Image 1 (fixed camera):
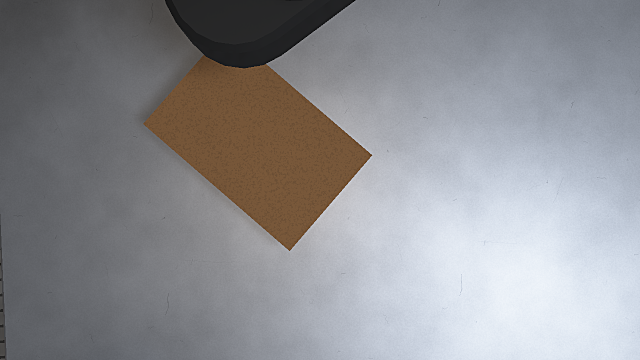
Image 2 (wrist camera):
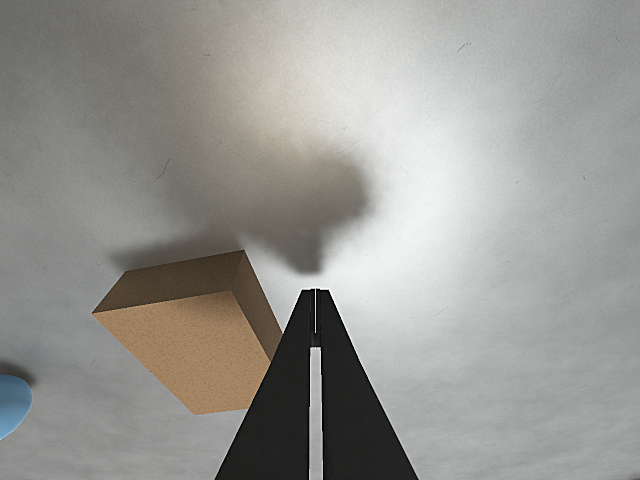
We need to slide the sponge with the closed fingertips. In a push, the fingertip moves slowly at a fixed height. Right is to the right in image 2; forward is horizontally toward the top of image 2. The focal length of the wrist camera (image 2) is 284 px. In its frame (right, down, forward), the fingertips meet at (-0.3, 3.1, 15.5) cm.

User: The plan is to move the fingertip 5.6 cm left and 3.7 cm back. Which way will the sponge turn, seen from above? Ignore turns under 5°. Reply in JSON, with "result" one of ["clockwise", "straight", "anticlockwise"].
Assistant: {"result": "straight"}
